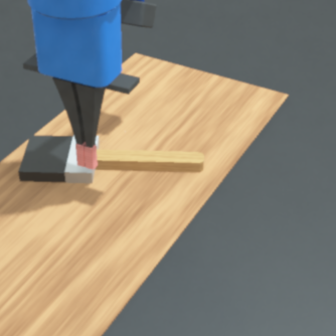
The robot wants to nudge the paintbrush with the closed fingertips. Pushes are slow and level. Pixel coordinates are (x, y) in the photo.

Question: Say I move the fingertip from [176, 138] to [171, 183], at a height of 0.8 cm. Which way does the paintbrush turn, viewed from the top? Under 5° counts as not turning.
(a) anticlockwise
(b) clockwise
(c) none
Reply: b
